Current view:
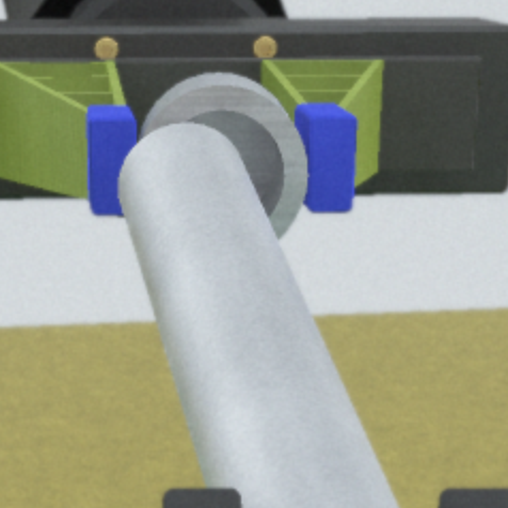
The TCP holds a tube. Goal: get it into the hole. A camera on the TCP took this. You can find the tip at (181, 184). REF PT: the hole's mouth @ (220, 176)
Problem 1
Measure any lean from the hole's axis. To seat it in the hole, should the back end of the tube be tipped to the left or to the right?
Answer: left

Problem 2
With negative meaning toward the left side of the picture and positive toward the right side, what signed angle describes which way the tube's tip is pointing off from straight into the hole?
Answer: -9°

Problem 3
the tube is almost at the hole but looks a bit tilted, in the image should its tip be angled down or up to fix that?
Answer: its tip should be angled down.

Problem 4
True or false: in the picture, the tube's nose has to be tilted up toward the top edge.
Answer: False

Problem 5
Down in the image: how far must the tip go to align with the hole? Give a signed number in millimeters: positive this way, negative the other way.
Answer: +1

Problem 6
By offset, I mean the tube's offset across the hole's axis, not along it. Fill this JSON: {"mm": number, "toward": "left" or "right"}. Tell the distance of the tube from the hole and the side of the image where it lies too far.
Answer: {"mm": 7, "toward": "left"}

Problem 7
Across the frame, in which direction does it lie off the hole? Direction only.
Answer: left
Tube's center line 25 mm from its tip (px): (209, 259)
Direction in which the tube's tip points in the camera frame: [-0.16, -0.65, 0.74]
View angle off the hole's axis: 8°

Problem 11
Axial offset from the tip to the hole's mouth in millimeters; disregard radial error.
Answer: Unclear when looking along the axis: about 0 to 18 mm. A side view would settle it.
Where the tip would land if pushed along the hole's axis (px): (181, 173)
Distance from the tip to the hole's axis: 7 mm
